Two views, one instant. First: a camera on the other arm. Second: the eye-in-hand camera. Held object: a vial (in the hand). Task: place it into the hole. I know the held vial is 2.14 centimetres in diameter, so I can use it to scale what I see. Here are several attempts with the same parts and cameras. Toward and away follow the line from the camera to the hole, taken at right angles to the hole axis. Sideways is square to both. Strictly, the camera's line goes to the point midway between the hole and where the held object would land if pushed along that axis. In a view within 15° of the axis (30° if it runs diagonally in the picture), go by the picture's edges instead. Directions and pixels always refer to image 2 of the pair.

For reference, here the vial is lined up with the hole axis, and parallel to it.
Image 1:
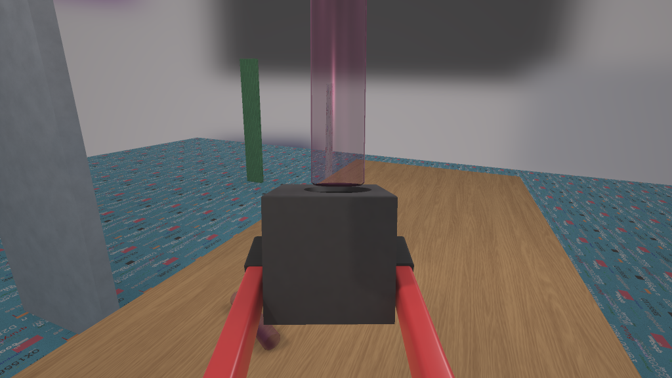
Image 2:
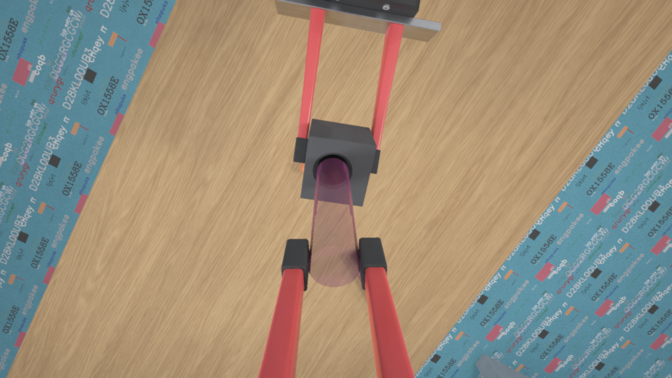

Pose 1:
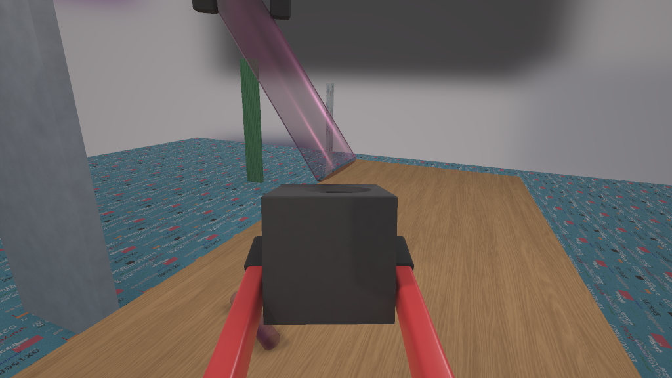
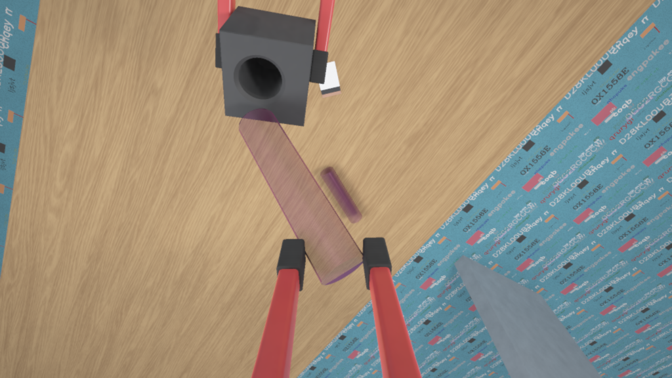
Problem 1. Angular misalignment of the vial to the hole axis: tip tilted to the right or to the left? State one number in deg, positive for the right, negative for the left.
-32

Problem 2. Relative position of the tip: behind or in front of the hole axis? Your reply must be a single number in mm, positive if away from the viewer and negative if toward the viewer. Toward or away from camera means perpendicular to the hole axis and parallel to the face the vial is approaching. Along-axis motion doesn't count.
21

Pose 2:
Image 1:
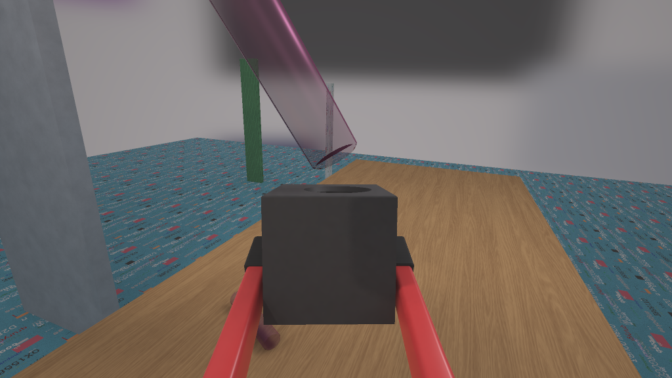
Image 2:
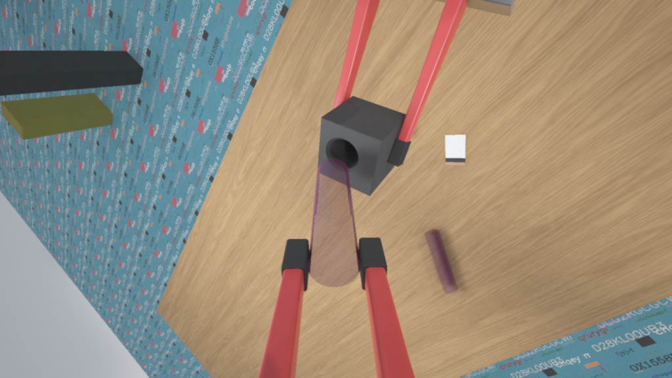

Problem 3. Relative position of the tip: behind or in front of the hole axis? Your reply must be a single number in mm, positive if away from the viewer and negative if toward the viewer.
5
